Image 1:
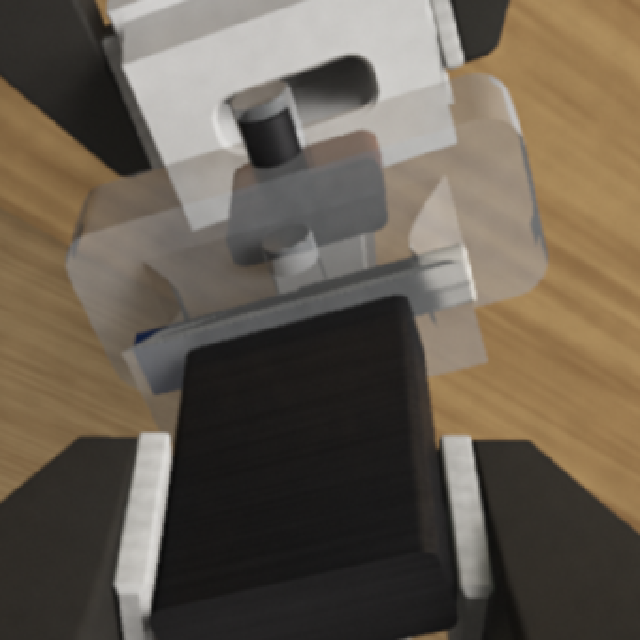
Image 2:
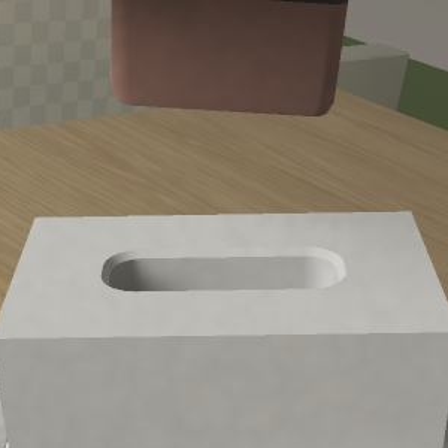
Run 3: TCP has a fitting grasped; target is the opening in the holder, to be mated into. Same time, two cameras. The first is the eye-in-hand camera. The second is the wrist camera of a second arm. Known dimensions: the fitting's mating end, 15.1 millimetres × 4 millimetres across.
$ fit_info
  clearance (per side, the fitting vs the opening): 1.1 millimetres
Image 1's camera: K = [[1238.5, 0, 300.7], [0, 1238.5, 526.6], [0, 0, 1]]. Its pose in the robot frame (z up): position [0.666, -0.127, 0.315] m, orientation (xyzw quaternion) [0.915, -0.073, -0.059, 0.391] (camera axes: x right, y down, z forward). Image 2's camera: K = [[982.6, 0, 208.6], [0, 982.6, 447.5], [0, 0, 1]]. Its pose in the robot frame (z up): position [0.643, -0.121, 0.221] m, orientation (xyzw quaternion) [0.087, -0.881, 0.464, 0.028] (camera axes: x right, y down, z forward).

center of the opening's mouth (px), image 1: (295, 105)
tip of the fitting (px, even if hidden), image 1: (307, 164)
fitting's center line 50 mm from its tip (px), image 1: (304, 467)
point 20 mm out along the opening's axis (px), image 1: (313, 194)
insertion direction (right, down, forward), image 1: [-0.09, -0.68, 0.73]
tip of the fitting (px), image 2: (222, 100)
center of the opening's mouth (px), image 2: (223, 268)
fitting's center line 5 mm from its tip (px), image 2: (227, 25)
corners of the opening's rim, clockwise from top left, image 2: (112, 252), (333, 249), (341, 285), (105, 288)
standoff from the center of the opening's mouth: 12 mm
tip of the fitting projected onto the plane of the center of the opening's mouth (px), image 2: (224, 264)
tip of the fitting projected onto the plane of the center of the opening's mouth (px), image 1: (296, 112)

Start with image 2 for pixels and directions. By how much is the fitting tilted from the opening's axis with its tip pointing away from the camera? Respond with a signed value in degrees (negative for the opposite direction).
4

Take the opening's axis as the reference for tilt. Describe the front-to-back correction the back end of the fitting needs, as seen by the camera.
Leaning away from the camera

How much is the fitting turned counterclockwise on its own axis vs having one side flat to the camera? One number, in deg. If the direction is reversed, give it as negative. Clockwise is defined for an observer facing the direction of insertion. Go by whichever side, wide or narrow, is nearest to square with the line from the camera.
1

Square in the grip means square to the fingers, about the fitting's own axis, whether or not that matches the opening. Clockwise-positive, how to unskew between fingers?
+18°

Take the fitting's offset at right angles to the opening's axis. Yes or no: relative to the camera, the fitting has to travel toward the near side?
Yes

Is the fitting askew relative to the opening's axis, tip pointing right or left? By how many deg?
left, 5°

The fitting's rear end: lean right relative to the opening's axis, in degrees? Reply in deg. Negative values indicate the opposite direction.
5

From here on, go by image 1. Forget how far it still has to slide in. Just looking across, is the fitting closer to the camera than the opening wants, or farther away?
farther away

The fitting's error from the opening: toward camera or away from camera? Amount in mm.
Away from camera, 1 mm.
